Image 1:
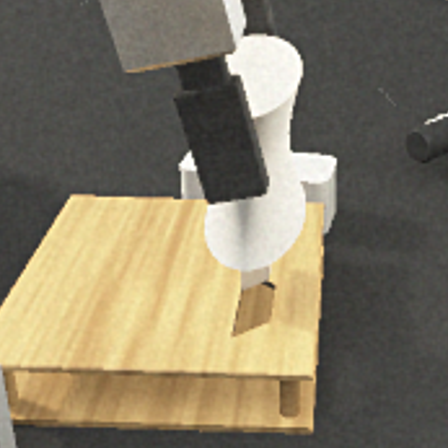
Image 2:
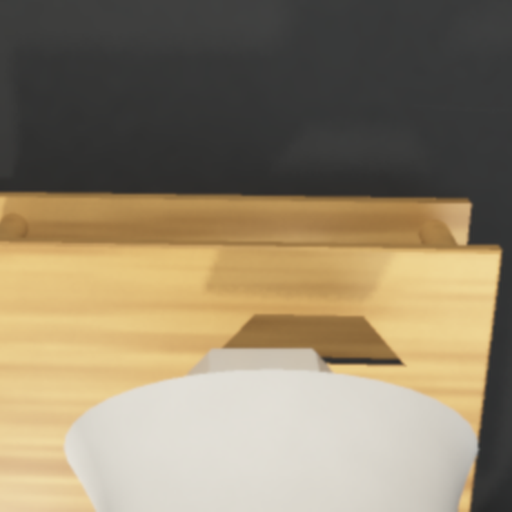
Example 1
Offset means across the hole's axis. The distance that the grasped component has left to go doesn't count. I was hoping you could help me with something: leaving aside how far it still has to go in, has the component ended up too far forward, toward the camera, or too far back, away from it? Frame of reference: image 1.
back
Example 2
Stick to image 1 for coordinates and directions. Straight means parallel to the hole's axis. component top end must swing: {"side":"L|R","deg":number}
{"side":"R","deg":2}
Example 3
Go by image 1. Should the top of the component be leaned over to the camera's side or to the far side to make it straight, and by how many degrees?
To the far side, 2 degrees.
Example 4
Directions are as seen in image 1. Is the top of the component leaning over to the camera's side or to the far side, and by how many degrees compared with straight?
To the camera's side, 2 degrees.
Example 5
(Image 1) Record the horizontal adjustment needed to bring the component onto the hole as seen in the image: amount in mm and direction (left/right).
1.1 mm left
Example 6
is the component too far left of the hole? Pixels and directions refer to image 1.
no
